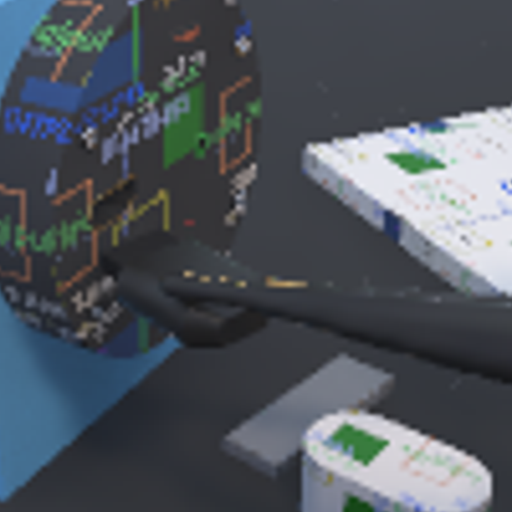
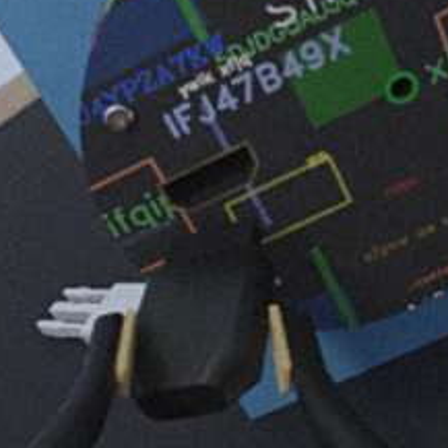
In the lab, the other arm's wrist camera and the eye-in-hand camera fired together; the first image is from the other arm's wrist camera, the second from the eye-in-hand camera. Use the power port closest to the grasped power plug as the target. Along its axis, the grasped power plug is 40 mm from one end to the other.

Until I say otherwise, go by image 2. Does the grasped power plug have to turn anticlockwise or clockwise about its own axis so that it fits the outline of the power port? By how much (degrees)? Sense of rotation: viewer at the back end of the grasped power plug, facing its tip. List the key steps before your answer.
Across its tip, its midline runs from (179, 251) to (262, 229)
Matched to the power port, that would run from (180, 251) to (262, 228)
So it's rolled about 1° clockwise
Answer: Anticlockwise, 1°
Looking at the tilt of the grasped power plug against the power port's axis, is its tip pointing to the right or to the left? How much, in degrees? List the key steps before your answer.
Tip at (220, 240)
30 mm back along its center line: (192, 354)
If it were straight, that would be at (238, 333)
The difference has a component of 49.3 px to the left
At about 5.91 px/mm, that's 49.3 / 5.91 = 8.3 mm
Its back end leans asin(8.3 / 30) = 16° that way, so its tip points to the right
Answer: Right, 16°
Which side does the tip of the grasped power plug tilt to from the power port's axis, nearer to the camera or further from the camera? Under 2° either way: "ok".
Nearer
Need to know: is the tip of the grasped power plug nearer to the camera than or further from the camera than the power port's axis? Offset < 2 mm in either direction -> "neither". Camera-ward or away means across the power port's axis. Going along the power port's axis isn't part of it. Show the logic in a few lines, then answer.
Image 2: tip at (220, 240), power port at (211, 180)
Image 1: tip at (129, 253), power port at (112, 205)
Let g be the gap along the axis, d the offset away from image 2's camera, and s the offset to the right in image 2
s ≈ -0.7 mm
In image 2 it looks 12.2 mm out along the axis: 0.46 g + 0.89 d = 12.2
In image 1 it looks 6.8 mm out along the axis: 0.86 g + 0.13 d + 0.5 s = 6.8
Solving: g = 6.8 mm, d = 10.2 mm
Answer: Further
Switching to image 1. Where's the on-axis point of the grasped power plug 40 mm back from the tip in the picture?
(244, 324)
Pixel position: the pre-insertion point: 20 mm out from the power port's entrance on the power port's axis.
(183, 224)
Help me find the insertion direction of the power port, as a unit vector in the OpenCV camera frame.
[-0.80, -0.24, 0.55]
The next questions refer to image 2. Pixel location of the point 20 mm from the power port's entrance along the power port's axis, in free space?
(221, 230)
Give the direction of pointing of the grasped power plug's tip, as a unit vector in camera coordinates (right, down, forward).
[0.19, -0.57, 0.80]
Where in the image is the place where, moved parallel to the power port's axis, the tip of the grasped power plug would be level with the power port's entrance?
(216, 223)
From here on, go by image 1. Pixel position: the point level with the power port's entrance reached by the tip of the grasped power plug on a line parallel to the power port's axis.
(105, 246)
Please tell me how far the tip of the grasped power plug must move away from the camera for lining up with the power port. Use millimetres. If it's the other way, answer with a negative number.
-2.1
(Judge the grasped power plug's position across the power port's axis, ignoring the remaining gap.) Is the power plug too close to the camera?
No.
